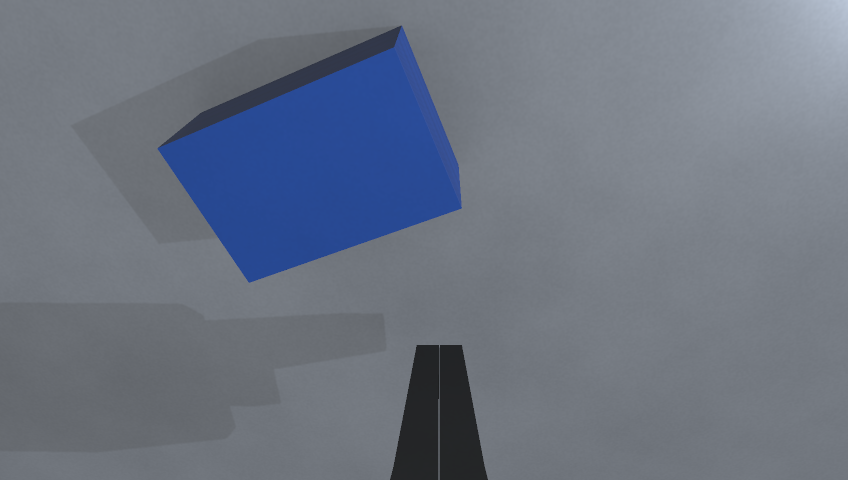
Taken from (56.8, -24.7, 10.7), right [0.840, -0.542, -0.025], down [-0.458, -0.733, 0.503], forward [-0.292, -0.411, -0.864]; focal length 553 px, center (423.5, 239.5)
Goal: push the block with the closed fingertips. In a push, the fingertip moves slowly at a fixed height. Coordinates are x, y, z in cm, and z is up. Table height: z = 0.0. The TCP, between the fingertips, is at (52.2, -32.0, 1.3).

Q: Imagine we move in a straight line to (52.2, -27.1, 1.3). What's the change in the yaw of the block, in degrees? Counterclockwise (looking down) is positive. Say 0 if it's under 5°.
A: -27
